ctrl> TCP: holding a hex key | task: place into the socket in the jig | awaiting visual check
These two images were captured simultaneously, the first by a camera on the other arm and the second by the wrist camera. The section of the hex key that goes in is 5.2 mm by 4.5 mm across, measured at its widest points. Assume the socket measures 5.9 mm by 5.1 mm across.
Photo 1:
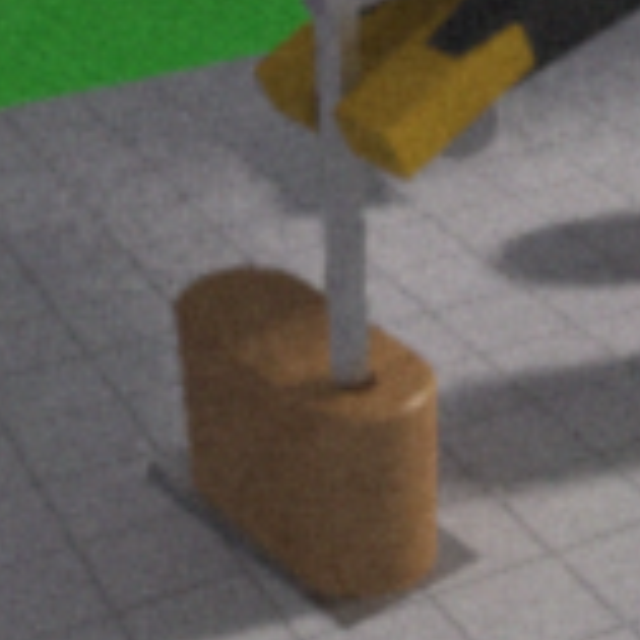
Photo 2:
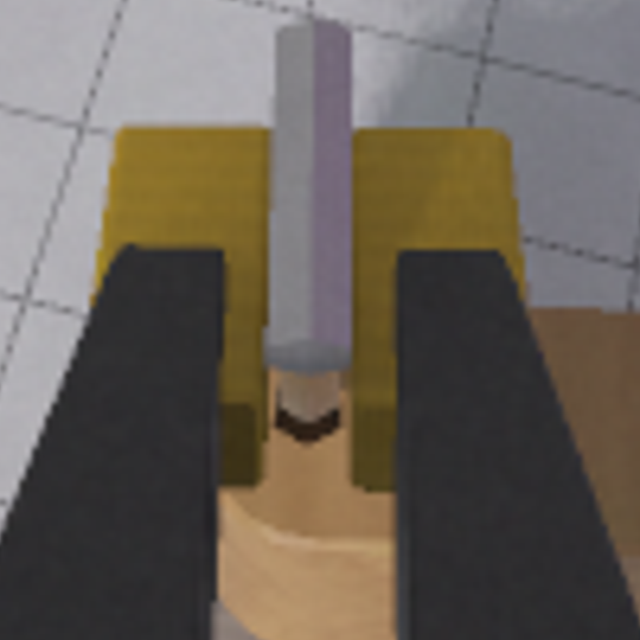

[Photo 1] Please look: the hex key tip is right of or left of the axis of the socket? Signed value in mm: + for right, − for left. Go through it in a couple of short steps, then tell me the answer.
Tip at [349, 376], socket at [356, 380]
Gap along the axis ≈ 1.1 mm
Pushed straight in, it lands at [349, 383]
Its miss has a component of 6.3 px left
Scale that way ≈ 8.32 px/mm
Offset = 6.3 / 8.32 = 0.8 mm
So: -0.8
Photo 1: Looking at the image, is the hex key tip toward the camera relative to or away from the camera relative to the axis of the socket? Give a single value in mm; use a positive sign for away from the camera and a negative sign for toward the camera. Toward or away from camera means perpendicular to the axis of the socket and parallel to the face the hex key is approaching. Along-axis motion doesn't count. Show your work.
Photo 1: tip at [349, 376], socket at [356, 380]
Photo 2: tip at [308, 391], socket at [307, 408]
Let g be the gap along the axis, d the offset away from photo 1's camera, and s the offset to the right in photo 1
s ≈ -0.8 mm
In photo 1 it looks 0.6 mm out along the axis: 0.84 g + 0.54 d = 0.6
In photo 2 it looks 0.0 mm across the axis (right is positive): 0.81 d - 0.58 s = 0.0
Solving: g = 1.1 mm, d = -0.6 mm
So: -0.6
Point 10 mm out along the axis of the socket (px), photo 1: [353, 309]
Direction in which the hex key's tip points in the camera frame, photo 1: [0.00, 0.84, 0.54]
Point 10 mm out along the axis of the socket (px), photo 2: [308, 356]
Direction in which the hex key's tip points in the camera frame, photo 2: [-0.01, 0.60, 0.80]
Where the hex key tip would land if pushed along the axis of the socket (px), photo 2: [308, 396]
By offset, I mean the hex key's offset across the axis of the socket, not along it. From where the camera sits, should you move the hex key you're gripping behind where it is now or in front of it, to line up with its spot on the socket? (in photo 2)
In front
